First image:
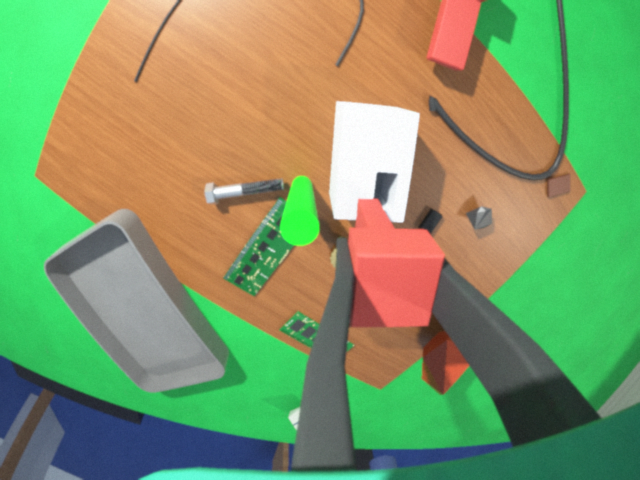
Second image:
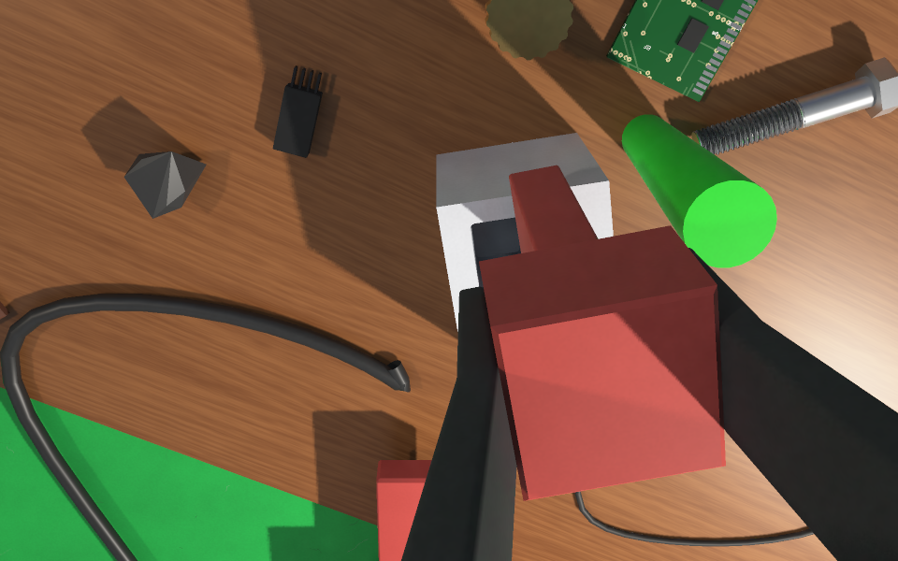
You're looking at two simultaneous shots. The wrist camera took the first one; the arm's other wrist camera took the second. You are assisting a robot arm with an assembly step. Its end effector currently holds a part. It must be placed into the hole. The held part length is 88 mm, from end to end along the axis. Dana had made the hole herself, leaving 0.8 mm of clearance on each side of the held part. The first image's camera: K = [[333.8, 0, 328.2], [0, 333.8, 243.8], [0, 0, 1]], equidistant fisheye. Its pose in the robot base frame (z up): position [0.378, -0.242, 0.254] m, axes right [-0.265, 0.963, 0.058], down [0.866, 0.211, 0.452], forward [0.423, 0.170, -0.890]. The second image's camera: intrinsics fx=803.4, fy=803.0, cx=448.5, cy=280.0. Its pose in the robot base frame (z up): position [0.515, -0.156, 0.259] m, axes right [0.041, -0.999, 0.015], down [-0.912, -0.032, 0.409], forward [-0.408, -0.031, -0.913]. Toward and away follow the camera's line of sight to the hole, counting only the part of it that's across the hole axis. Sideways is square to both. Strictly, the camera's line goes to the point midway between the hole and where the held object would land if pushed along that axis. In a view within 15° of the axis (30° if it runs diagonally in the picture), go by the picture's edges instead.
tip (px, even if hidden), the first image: (366, 216)
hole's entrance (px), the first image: (385, 192)
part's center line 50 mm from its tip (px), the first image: (380, 252)
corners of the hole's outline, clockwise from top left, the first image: (376, 171), (398, 173), (393, 212), (371, 211)
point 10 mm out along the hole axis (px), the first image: (388, 197)
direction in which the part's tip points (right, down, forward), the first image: [-0.04, -0.43, 0.90]
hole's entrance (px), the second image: (502, 265)
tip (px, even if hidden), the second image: (539, 213)
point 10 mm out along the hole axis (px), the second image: (505, 280)
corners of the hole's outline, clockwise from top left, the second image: (469, 224), (523, 216), (534, 305), (482, 312)
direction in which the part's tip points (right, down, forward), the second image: [-0.04, -0.43, 0.90]
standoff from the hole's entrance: 5.3 mm
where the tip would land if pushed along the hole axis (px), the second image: (537, 207)
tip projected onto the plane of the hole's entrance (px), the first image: (364, 213)
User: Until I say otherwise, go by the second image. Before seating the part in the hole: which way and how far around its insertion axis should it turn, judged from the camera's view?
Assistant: clockwise 2°
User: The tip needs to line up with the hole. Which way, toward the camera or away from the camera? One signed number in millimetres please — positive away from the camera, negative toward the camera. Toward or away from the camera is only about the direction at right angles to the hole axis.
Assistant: 14.0
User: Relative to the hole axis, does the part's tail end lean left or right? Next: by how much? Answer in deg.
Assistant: right, 1°
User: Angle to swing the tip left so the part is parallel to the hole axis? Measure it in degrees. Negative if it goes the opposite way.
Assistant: -1
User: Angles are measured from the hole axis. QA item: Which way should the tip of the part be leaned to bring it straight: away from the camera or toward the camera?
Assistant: The tip should be leaned 2° away from the camera.
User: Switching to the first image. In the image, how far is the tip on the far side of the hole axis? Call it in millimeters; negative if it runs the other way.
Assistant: 6.5
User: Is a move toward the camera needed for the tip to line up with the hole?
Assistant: yes
